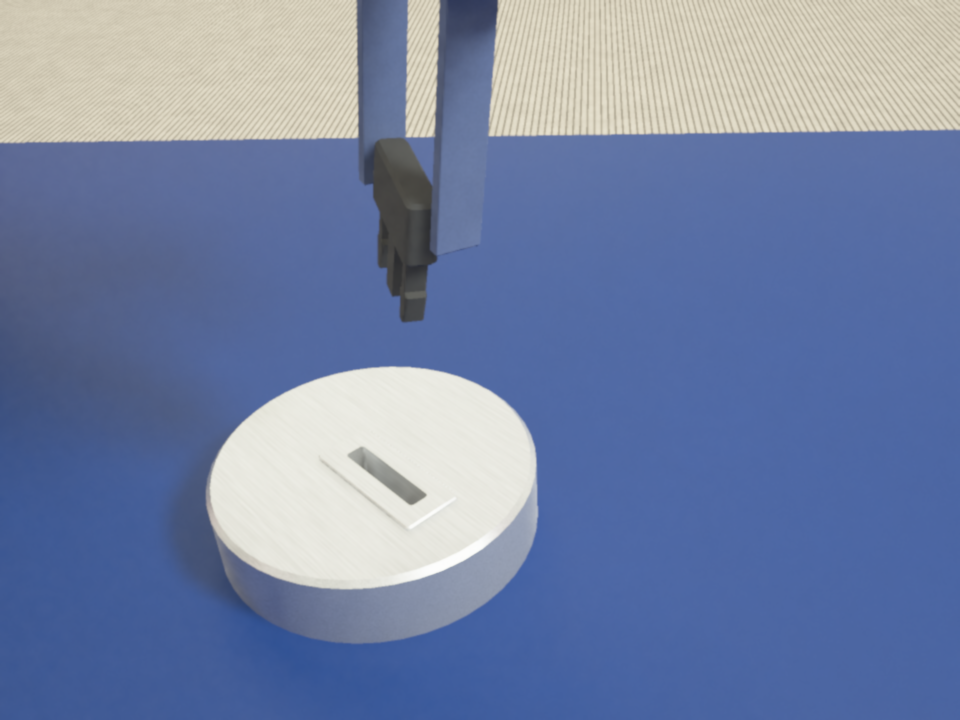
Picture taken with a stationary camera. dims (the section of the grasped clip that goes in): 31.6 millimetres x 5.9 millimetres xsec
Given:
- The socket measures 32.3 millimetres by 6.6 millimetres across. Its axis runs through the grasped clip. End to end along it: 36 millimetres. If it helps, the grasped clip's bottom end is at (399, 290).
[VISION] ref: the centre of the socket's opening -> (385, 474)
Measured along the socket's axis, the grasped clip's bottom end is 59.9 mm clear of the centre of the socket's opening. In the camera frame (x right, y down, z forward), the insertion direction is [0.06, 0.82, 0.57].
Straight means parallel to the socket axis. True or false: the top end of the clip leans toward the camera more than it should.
True
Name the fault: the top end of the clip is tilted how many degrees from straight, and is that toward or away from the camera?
5 degrees toward the camera
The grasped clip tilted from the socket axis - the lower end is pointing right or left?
Left
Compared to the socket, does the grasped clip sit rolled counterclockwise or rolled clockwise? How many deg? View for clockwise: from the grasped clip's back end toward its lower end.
Clockwise, 24°
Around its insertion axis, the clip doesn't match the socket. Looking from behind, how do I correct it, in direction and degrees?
Counter-clockwise by 24°
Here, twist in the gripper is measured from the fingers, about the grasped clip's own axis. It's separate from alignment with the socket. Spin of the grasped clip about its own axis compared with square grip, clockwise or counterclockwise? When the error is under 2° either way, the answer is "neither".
Clockwise
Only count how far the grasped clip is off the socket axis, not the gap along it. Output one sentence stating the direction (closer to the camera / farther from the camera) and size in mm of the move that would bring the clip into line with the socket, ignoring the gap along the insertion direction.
Move it 5 mm closer to the camera.
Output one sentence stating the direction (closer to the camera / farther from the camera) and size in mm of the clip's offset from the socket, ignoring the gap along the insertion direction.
The clip is 5 mm farther from the camera.
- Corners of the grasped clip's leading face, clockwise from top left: (376, 262), (397, 260), (424, 320), (401, 322)
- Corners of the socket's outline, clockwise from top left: (345, 455), (362, 445), (428, 495), (411, 506)
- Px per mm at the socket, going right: 3.4
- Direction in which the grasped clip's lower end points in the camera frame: [-0.10, 0.78, 0.62]
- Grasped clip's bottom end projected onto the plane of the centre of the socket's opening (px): (419, 459)
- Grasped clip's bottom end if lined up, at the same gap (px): (361, 303)
